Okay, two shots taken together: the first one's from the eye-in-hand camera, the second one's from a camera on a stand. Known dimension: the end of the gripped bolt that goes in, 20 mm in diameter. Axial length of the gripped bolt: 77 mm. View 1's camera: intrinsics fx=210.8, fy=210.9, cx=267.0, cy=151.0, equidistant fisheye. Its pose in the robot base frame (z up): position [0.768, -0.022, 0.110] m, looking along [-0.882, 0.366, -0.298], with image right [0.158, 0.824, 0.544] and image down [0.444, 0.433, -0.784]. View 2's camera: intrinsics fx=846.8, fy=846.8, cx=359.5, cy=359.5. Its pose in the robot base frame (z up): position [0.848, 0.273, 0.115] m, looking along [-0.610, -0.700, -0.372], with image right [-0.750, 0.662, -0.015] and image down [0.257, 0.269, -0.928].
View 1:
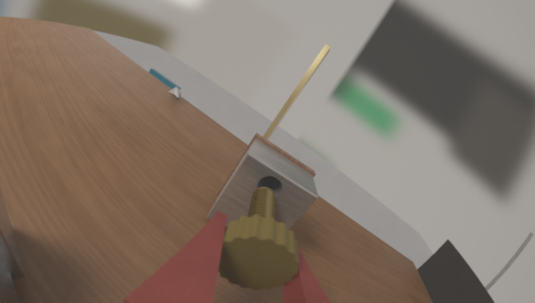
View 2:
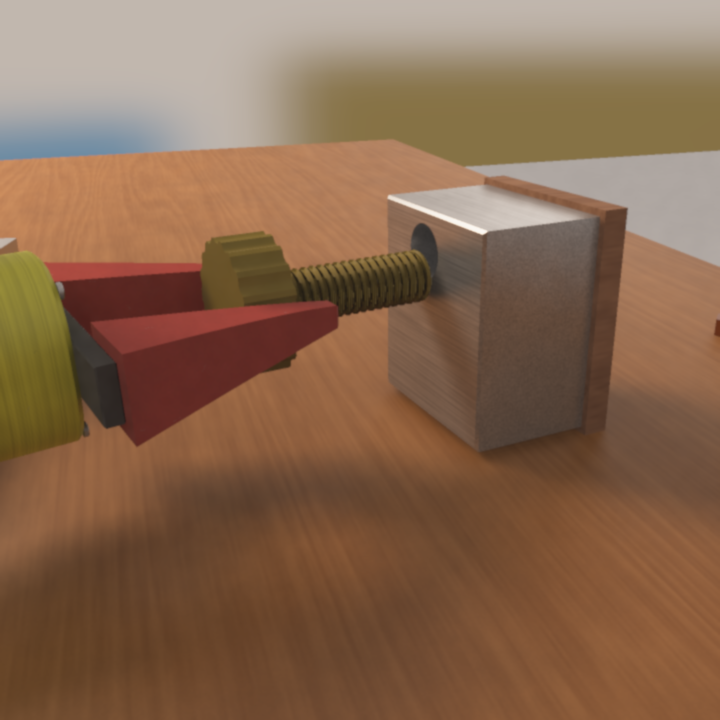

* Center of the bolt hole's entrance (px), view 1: (269, 187)
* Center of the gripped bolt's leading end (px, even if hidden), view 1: (263, 196)
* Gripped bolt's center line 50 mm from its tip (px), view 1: (258, 236)
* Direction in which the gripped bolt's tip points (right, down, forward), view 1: [0.05, -0.33, 0.94]
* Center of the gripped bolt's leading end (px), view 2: (418, 275)
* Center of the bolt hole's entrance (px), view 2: (424, 251)
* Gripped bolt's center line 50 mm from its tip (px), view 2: (295, 296)
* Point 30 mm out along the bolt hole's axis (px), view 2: (350, 261)
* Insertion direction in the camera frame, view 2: [0.91, -0.17, 0.39]
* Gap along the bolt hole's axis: 2 mm
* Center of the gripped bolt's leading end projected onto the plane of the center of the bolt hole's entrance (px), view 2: (424, 274)
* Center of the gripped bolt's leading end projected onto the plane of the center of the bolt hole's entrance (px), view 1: (264, 195)
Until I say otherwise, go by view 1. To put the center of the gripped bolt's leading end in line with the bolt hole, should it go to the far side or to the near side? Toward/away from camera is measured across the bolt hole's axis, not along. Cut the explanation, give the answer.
Near side
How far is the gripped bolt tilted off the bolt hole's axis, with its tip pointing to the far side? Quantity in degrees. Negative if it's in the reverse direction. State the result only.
-1.2
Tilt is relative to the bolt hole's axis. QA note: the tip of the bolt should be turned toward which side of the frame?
Right
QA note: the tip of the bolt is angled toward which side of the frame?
Left
